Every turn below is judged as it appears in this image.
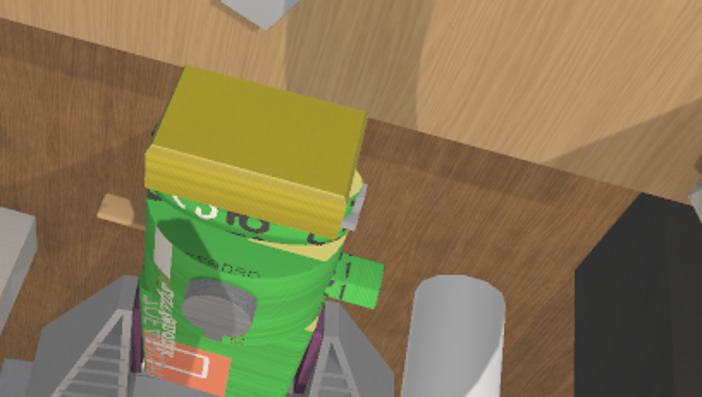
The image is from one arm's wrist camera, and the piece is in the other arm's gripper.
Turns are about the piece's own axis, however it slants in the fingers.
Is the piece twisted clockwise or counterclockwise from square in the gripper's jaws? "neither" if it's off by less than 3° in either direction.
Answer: Clockwise

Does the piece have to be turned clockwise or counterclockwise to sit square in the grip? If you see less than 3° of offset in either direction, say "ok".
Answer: Counterclockwise
